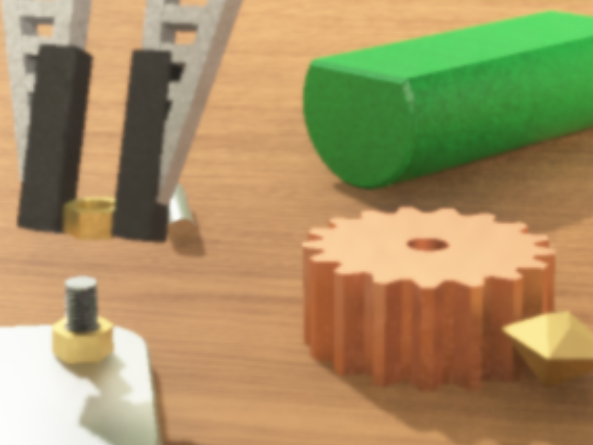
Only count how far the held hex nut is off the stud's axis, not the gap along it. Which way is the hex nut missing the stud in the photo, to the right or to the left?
It's missing it to the right.

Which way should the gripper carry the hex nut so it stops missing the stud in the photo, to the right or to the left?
It should carry it to the left.

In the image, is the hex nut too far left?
No
